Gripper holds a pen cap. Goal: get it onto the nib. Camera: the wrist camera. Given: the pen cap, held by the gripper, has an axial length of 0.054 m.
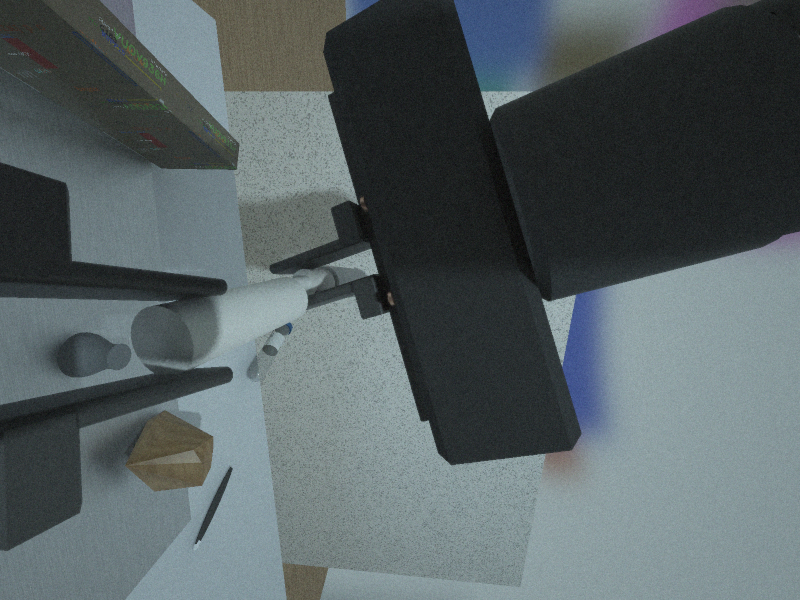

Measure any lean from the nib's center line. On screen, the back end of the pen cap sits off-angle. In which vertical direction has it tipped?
Down
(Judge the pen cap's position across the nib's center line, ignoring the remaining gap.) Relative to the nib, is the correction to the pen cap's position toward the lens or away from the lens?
Toward the lens
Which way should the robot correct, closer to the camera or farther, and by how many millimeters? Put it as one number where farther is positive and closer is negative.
-1.0 mm
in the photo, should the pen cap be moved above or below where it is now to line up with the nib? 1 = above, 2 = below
1
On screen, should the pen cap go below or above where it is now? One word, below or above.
above
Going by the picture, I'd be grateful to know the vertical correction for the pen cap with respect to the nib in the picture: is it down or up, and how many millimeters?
Up, 5.7 mm
